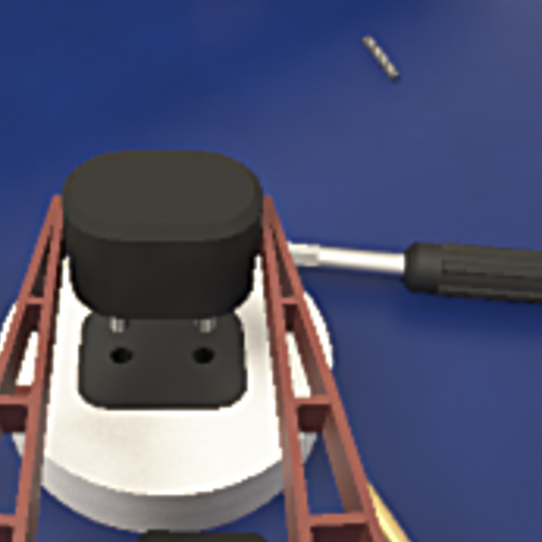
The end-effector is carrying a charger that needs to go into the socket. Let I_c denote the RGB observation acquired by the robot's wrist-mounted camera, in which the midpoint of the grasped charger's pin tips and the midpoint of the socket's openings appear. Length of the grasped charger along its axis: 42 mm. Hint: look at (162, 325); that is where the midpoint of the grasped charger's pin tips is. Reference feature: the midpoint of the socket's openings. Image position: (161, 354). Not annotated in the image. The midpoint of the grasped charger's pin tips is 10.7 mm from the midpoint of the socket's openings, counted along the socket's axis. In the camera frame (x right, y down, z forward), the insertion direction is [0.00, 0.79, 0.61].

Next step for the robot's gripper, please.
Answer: It's lined up and straight, so push it straight in.
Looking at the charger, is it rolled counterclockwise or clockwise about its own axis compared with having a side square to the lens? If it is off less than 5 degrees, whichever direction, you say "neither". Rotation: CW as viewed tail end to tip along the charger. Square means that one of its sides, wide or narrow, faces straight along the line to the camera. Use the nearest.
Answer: neither
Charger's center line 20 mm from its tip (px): (162, 264)
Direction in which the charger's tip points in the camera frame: [0.00, 0.79, 0.61]
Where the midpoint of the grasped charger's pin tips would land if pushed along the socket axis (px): (162, 354)
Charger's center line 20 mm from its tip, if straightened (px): (161, 264)
